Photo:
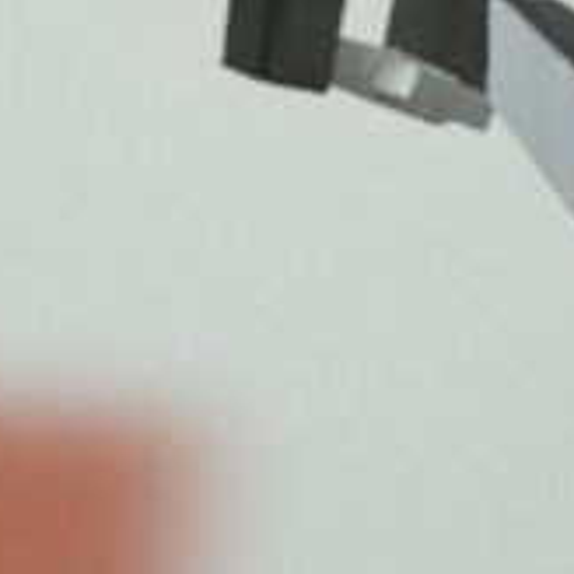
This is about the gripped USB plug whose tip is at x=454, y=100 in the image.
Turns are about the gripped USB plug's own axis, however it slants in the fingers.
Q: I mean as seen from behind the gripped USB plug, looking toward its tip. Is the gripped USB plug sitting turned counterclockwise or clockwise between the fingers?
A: Counterclockwise
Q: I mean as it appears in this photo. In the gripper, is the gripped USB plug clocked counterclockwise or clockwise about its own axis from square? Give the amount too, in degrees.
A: Clockwise, 12°
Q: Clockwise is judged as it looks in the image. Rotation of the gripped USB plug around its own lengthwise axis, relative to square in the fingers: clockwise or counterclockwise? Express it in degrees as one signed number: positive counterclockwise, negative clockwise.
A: -12
